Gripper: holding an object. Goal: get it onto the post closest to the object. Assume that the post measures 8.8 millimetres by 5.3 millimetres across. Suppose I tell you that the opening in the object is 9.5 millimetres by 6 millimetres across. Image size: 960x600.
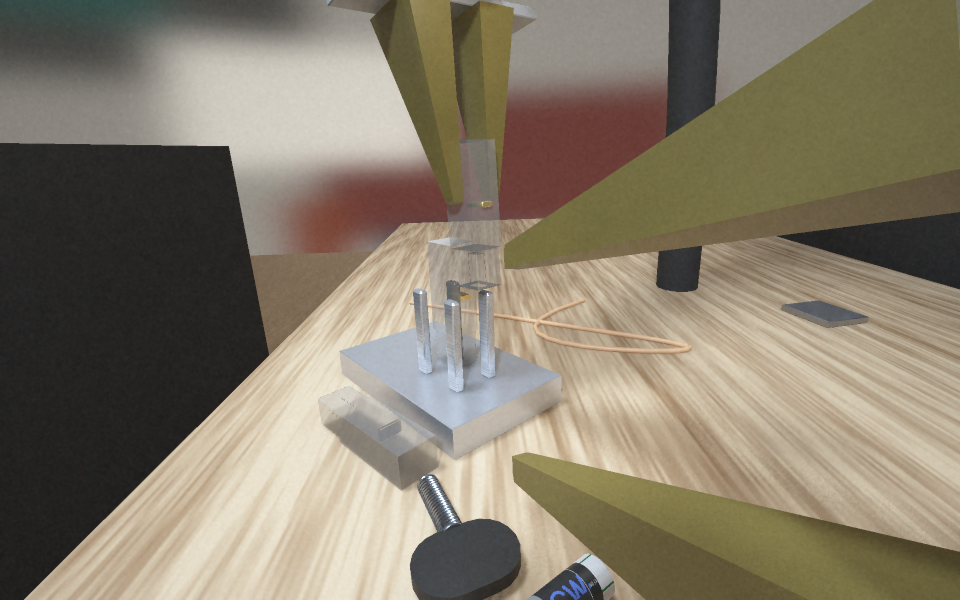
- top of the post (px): (485,291)
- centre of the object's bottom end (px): (478,285)
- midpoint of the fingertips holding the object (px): (473,201)
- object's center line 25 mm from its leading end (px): (475,240)
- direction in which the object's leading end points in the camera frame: [0.07, 0.96, 0.26]
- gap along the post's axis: 2.7 mm
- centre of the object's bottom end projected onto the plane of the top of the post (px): (478,289)
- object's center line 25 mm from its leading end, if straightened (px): (476,240)

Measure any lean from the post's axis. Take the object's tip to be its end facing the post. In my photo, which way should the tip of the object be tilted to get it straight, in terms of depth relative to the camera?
Away from the camera

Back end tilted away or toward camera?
away

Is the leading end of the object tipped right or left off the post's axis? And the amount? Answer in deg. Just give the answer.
2 degrees right

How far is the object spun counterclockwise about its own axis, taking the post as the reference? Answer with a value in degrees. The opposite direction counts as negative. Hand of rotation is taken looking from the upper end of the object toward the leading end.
0

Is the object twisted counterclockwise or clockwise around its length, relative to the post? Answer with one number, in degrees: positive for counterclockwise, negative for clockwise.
0

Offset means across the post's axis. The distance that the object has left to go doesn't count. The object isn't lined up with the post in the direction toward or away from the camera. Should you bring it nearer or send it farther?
Nearer

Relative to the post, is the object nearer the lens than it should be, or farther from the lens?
Farther
